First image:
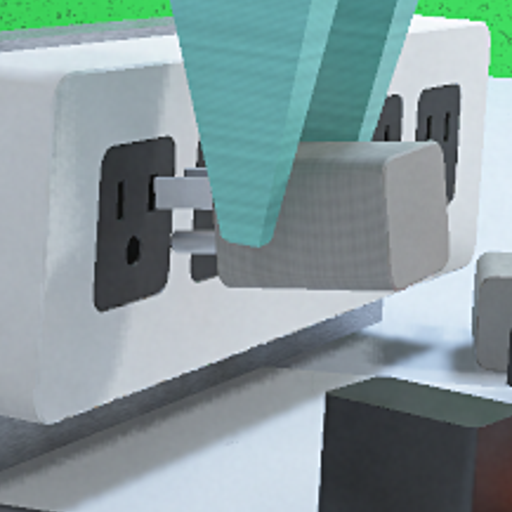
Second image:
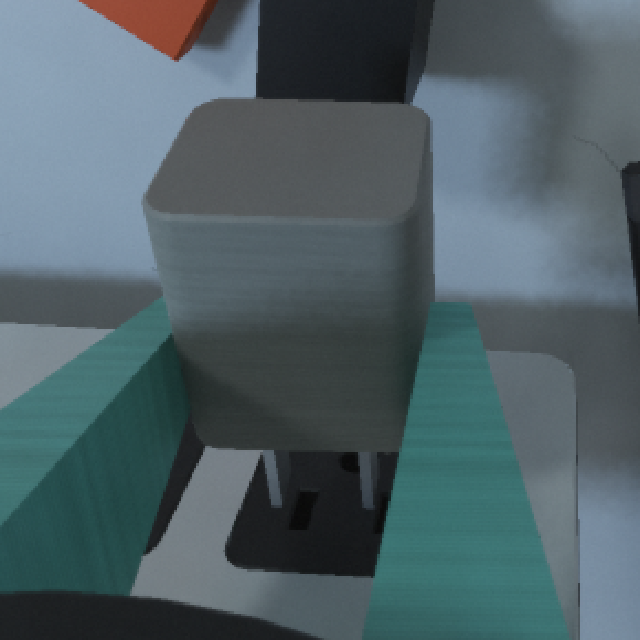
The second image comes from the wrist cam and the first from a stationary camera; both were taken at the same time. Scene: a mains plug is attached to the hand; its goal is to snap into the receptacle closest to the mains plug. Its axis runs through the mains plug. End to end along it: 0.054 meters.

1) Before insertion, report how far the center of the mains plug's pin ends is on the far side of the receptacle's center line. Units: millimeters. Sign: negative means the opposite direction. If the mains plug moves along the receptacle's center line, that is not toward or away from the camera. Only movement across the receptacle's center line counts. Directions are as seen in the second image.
-2
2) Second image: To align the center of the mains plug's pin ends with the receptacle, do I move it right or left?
Right
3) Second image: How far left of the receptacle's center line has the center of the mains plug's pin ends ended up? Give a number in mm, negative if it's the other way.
3
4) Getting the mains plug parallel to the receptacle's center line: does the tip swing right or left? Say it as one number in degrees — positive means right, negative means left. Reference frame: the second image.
-1
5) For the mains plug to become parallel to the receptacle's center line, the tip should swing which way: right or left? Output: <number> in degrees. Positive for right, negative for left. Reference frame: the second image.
-1
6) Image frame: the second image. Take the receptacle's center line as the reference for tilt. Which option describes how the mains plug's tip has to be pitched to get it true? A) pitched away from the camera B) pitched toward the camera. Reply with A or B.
B
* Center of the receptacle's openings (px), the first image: (135, 222)
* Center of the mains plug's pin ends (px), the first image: (172, 212)
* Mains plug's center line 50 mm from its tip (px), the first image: (399, 214)
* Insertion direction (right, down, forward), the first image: [-0.88, -0.09, 0.48]
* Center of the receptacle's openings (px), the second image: (352, 485)
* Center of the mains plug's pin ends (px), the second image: (332, 461)
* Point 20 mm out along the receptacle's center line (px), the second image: (345, 382)
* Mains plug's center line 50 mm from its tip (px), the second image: (299, 182)
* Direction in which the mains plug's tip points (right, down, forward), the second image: [-0.04, 0.82, 0.58]
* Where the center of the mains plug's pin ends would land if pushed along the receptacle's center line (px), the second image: (335, 497)
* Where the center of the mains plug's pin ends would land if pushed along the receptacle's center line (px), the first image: (141, 208)
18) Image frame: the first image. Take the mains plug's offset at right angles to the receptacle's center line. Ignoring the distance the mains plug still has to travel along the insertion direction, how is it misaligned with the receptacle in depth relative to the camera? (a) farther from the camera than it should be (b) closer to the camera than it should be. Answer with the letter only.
a
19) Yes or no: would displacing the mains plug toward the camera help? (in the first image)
Yes
